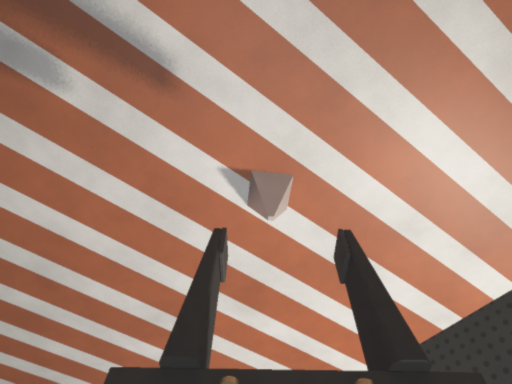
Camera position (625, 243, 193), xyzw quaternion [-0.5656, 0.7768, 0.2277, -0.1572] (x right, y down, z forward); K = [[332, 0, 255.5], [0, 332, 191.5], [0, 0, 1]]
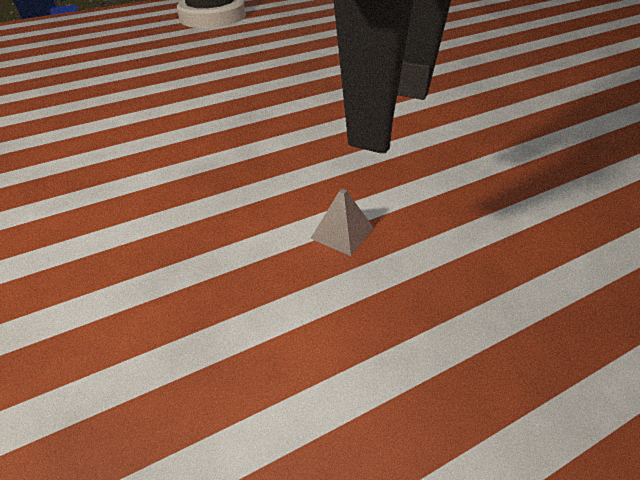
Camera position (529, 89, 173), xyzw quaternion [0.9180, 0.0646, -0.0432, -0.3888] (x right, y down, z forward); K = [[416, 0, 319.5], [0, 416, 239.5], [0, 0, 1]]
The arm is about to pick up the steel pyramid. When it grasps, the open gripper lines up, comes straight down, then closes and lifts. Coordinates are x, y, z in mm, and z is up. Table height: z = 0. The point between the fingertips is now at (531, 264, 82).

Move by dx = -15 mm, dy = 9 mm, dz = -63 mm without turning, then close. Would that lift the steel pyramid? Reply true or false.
true
